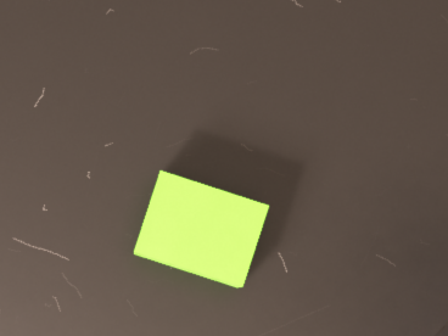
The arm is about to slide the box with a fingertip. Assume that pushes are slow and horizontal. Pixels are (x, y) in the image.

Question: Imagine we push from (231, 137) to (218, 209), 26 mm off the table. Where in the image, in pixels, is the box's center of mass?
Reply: (199, 230)

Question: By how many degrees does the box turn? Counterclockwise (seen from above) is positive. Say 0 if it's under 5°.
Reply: -6
